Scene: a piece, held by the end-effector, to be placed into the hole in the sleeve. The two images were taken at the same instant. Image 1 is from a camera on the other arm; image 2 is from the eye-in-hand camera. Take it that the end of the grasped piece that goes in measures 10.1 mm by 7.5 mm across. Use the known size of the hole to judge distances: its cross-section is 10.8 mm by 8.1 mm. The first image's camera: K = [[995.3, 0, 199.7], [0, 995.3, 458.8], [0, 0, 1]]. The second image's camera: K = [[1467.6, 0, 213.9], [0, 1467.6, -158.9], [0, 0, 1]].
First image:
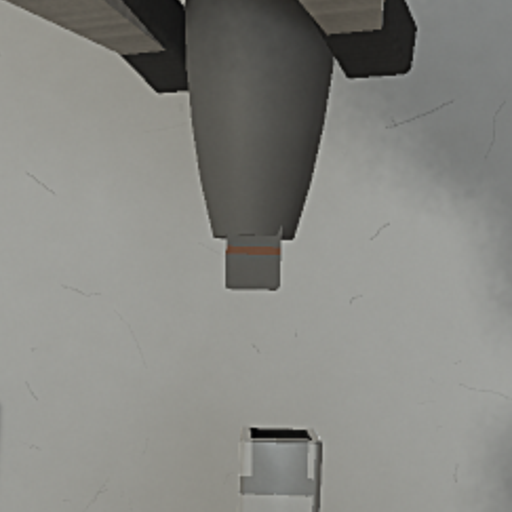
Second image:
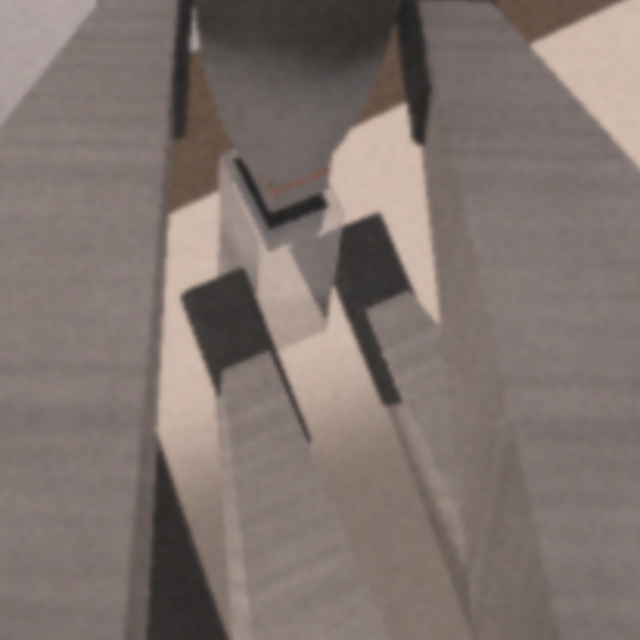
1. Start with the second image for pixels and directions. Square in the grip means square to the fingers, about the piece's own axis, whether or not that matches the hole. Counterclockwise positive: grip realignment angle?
-25°

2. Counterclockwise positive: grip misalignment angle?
+25°

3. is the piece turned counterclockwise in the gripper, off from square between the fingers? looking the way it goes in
yes

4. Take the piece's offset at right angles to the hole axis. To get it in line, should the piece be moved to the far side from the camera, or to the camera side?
To the far side from the camera, 10.2 mm.
